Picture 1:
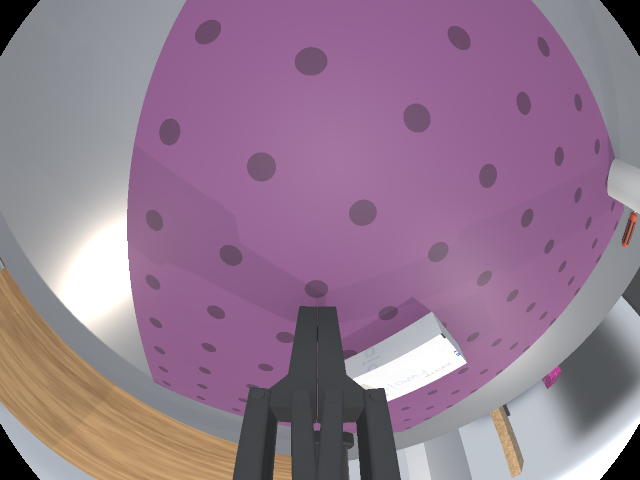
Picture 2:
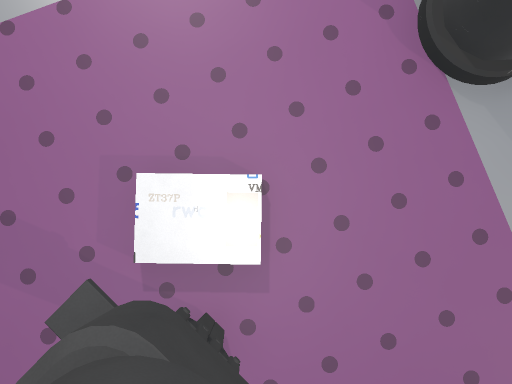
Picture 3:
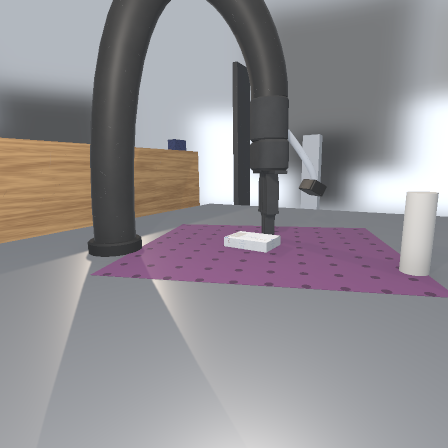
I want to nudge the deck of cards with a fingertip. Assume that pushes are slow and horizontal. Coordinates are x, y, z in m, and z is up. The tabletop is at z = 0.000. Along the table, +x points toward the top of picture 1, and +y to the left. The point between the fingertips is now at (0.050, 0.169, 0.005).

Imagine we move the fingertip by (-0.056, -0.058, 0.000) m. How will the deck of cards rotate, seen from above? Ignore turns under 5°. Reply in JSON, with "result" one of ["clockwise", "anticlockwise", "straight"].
{"result": "straight"}
